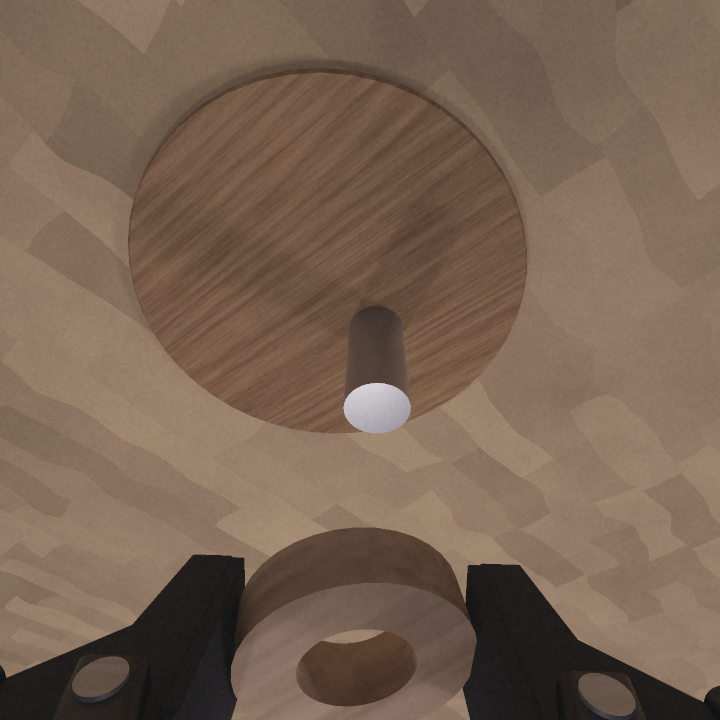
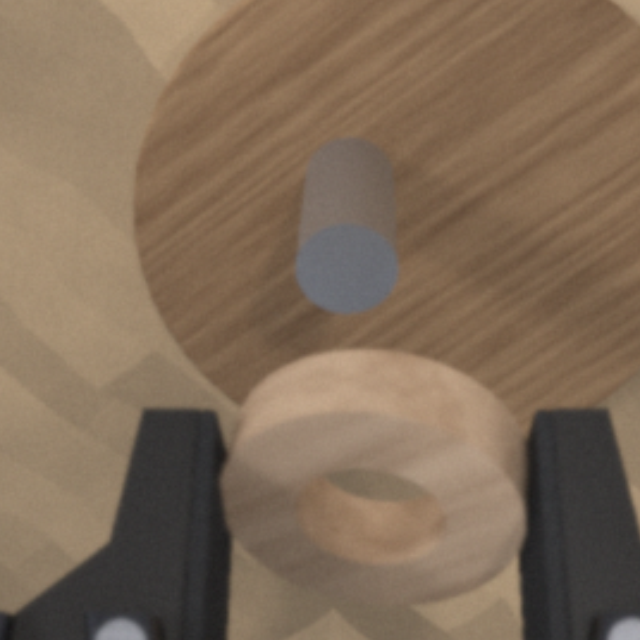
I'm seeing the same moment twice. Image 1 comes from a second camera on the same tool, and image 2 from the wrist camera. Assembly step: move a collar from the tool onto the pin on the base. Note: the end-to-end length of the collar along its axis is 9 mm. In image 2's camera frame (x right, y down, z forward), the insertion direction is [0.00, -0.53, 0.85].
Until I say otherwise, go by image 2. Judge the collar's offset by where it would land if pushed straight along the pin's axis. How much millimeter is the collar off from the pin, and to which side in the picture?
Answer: 4.2 mm to the right
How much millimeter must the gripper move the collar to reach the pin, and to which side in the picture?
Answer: 4.2 mm to the left
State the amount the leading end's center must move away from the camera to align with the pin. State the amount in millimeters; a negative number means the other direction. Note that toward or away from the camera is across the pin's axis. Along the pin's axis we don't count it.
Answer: +0.5
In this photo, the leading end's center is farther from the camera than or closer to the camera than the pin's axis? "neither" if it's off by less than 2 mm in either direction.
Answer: neither
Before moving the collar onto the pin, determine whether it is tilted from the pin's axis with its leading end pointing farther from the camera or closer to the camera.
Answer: Closer
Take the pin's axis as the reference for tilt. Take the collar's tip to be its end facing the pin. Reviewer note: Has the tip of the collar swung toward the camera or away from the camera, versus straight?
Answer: The tip has swung 10° toward the camera.
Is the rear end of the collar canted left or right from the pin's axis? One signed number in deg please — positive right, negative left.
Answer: -7
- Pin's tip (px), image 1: (377, 409)
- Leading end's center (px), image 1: (350, 608)
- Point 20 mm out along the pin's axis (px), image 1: (378, 484)
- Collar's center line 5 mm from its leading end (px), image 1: (354, 641)
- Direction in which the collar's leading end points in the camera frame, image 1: [-0.11, -0.43, 0.90]
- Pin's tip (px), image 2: (346, 269)
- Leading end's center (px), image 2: (380, 455)
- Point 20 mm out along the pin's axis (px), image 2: (344, 348)
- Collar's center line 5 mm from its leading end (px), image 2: (374, 491)
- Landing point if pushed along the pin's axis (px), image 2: (377, 266)
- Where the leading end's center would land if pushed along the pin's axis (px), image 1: (357, 410)
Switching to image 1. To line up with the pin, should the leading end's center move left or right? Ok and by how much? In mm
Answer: Right, 4.2 mm
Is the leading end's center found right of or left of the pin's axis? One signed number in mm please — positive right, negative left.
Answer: -4.2
